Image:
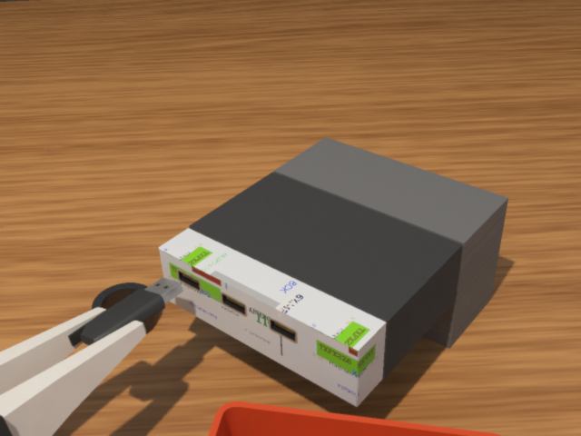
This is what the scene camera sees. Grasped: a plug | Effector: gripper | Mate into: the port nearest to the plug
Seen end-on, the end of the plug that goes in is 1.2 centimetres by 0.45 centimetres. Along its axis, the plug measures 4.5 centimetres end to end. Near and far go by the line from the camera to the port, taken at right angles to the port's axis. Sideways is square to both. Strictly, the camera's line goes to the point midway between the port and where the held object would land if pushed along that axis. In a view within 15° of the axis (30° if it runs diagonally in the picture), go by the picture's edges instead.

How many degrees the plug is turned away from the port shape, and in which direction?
13° counterclockwise
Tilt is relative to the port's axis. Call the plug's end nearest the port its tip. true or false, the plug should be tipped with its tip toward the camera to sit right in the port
true
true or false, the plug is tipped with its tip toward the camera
false
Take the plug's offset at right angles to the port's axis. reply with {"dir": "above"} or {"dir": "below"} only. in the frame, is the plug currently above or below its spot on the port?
{"dir": "above"}
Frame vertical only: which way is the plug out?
Toward the top
